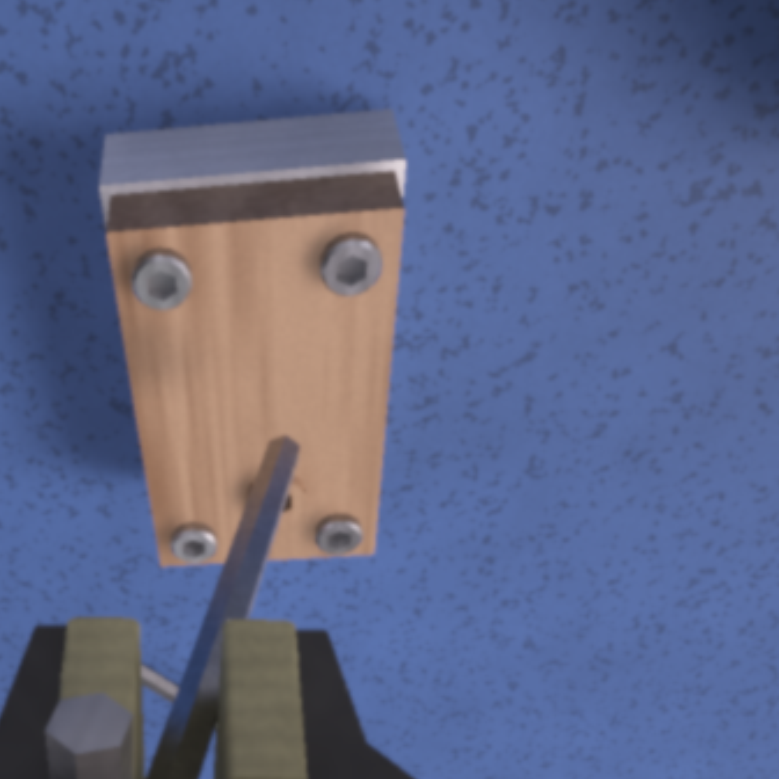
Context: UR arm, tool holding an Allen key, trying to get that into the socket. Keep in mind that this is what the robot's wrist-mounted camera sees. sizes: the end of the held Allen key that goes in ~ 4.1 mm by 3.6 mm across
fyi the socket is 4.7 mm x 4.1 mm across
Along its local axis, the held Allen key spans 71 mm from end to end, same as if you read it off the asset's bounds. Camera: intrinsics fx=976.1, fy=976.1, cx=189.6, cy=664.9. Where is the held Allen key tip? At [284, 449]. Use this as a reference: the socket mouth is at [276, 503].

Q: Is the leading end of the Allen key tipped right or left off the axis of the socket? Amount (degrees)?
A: right, 12°
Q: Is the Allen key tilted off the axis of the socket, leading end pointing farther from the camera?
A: yes
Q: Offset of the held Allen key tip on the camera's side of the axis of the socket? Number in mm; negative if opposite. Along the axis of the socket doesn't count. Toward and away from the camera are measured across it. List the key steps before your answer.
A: Leading end at [284, 449], socket at [276, 503]
Gap along the axis ≈ 11.8 mm
Pushed straight in, it lands at [279, 385]
Its miss has a component of 116.4 px closer to the camera
Scale that way ≈ 6.03 px/mm
Offset = 116.4 / 6.03 = 19.3 mm
Answer: 19.3
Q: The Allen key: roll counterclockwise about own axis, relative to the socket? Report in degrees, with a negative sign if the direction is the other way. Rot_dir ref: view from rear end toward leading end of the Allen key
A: -6
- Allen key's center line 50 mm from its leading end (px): [176, 768]
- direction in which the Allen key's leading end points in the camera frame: [0.24, -0.65, 0.72]
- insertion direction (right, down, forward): [0.01, -0.79, 0.61]
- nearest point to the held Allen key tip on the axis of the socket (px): [281, 566]
